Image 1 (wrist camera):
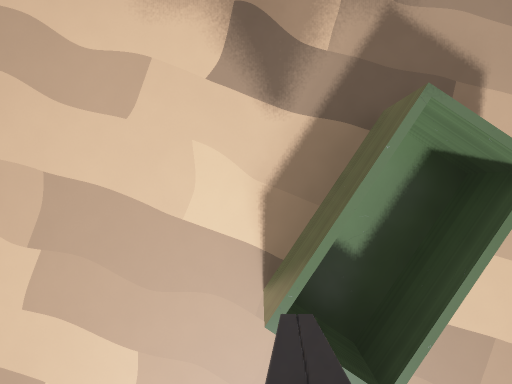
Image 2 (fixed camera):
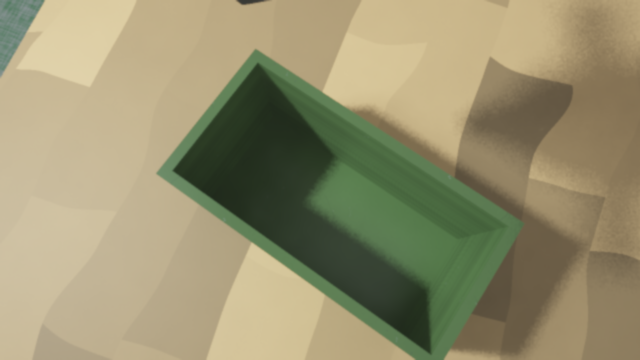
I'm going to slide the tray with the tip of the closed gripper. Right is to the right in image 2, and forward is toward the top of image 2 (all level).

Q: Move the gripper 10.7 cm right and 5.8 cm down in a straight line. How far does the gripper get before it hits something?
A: All the way
